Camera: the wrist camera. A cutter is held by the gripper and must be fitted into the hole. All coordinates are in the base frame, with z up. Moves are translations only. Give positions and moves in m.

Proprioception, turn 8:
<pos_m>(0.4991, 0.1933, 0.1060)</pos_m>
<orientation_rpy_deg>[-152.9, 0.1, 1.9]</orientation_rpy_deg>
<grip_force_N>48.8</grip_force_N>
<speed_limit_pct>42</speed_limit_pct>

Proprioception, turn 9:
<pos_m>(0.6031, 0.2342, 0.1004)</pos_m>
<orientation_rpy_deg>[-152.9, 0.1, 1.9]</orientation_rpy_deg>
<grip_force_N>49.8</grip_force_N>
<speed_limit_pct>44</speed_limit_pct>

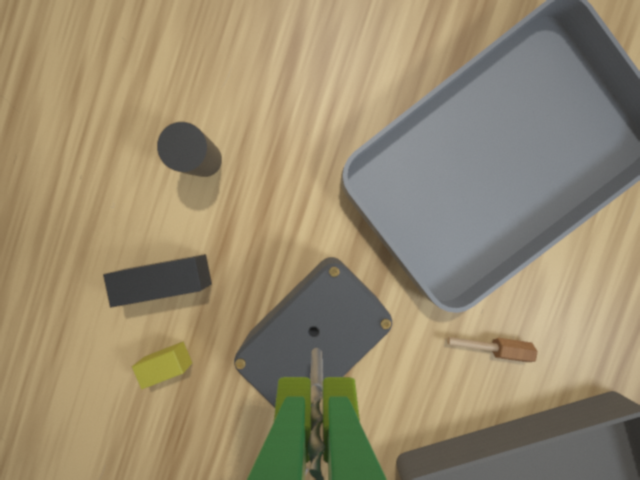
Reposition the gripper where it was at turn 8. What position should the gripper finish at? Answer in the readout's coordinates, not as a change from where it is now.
(0.4991, 0.1933, 0.1060)
